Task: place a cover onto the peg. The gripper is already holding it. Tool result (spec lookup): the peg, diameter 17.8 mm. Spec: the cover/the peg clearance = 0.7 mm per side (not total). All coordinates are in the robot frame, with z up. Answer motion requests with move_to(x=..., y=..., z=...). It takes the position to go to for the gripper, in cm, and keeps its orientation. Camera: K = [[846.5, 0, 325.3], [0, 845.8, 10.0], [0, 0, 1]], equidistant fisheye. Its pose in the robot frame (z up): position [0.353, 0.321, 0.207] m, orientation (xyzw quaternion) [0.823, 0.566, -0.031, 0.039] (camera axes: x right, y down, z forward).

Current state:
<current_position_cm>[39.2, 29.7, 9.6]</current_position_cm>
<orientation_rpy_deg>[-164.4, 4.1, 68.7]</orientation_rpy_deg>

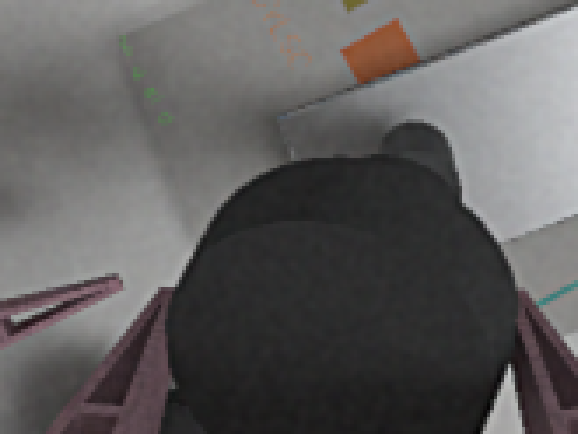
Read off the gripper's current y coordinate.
29.7 cm
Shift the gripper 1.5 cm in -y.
move_to(x=39.2, y=28.2, z=9.6)
